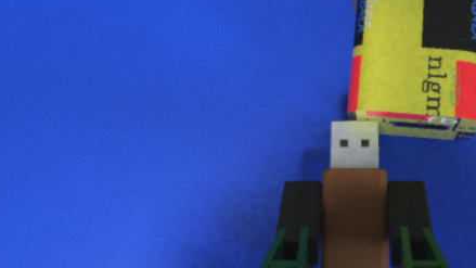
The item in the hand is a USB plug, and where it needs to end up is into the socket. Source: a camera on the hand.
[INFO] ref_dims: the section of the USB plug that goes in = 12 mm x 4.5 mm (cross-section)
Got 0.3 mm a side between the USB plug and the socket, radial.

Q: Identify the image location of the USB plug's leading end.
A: [354, 122]

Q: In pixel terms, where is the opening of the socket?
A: [420, 125]

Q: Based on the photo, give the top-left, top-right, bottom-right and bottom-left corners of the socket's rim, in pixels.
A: [396, 121], [446, 125], [444, 129], [396, 125]

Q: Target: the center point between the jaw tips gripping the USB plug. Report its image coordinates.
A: [354, 193]

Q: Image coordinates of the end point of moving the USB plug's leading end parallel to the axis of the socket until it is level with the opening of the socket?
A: [354, 119]

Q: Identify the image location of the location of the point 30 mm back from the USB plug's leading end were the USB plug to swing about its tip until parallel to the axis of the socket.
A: [343, 250]

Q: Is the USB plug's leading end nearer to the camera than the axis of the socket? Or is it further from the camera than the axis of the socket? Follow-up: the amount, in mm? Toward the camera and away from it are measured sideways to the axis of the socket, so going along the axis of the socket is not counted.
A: nearer, 0.9 mm

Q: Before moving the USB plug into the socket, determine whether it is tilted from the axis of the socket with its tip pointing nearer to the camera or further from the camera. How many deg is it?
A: further, 4 degrees

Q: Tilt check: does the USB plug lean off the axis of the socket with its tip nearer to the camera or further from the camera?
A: further

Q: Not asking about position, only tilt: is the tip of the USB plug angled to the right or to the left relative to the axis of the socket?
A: left

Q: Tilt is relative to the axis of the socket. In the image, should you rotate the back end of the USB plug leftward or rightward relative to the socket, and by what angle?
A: Leftward, 5°

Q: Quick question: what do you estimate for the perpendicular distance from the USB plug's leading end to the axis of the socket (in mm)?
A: 17.0 mm
